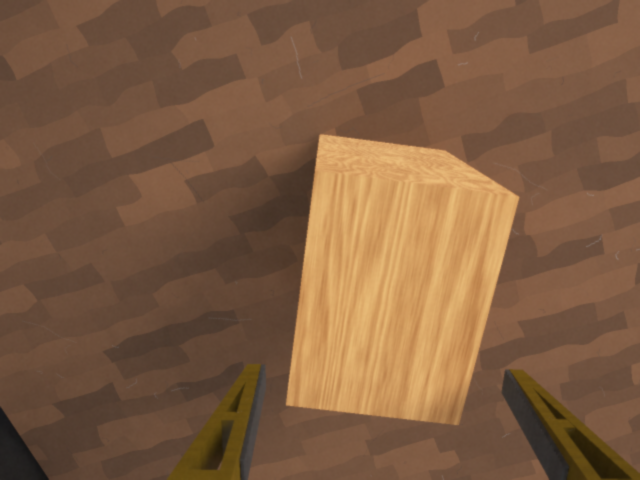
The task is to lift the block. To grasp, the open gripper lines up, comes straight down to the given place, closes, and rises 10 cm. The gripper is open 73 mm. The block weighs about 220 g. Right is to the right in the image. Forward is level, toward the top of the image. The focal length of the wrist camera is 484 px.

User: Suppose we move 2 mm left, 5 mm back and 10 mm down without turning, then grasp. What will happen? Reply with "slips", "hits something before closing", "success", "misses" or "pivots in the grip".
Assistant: success

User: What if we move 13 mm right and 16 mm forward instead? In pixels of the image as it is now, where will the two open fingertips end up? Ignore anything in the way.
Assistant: [307, 331] and [553, 336]

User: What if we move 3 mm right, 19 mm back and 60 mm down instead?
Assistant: [290, 333] and [456, 336]

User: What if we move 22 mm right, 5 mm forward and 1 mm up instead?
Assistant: [337, 363] and [578, 368]

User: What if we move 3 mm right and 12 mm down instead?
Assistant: [279, 354] and [499, 359]

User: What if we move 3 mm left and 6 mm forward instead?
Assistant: [256, 359] and [495, 364]

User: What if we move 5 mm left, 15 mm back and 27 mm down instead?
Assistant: [261, 369] and [458, 373]
